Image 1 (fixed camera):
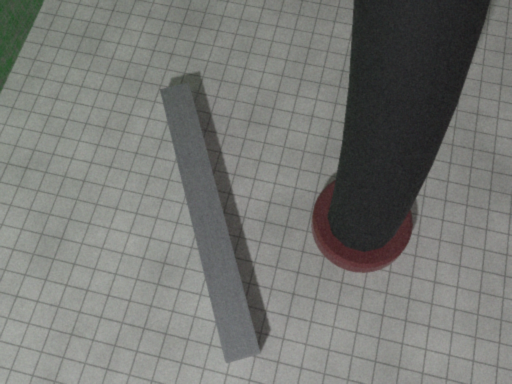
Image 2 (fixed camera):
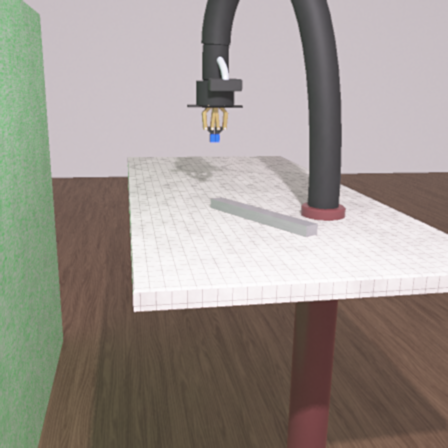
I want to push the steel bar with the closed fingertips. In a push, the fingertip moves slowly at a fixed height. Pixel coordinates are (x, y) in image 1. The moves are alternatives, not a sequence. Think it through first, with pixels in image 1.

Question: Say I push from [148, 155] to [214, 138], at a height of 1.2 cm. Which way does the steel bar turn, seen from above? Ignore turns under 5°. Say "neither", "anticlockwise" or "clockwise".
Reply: Center of mass: [206, 211]
Looking along the push, its line passes 7.0 cm left of the center of mass.
Pushing on the left turns it clockwise.
Answer: clockwise

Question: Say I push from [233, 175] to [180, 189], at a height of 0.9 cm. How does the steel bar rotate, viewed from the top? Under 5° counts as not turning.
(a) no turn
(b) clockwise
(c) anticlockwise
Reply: Center of mass: [206, 211]
Looking along the push, its line passes 2.9 cm right of the center of mass.
Pushing on the right turns it counterclockwise.
Answer: c

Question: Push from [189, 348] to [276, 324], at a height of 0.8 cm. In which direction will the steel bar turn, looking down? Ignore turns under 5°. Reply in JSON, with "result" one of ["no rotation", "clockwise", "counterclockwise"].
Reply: Center of mass: [206, 211]
Looking along the push, its line passes 11.5 cm right of the center of mass.
Pushing on the right turns it counterclockwise.
Answer: {"result": "counterclockwise"}
